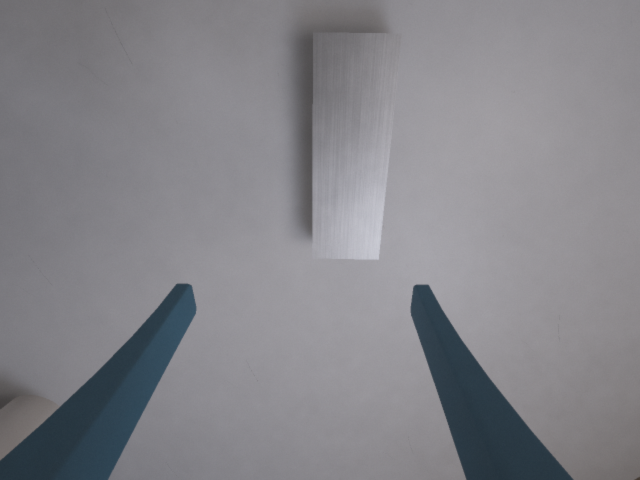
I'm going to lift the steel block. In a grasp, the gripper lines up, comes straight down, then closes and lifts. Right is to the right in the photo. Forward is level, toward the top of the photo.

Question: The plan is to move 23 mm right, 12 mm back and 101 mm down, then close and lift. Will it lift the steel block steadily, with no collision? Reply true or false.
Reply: false
